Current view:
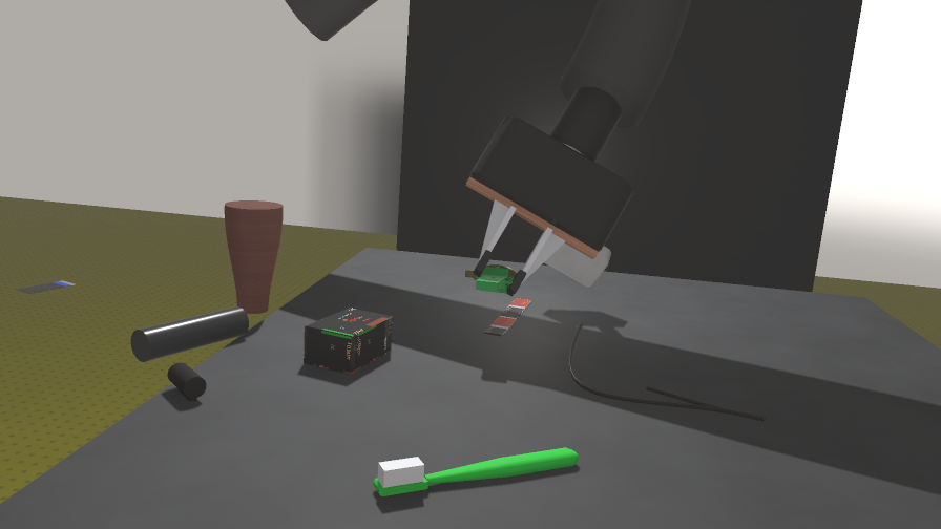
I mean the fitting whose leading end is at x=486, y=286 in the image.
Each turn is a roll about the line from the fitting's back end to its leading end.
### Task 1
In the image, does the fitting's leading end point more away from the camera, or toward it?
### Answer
toward
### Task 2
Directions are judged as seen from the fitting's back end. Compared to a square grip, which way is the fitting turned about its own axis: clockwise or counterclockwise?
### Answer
clockwise
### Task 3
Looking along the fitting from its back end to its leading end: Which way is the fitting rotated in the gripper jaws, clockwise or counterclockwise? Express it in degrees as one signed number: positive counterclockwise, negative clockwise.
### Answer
-25
